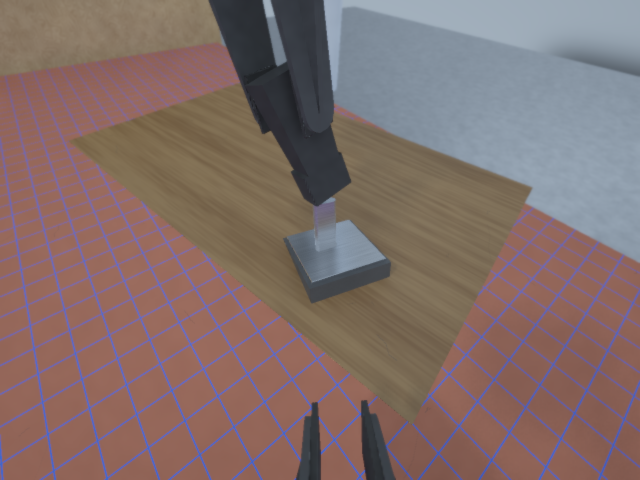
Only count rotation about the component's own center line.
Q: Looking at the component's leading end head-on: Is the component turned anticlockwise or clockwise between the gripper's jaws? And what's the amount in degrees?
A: Anticlockwise, 18°
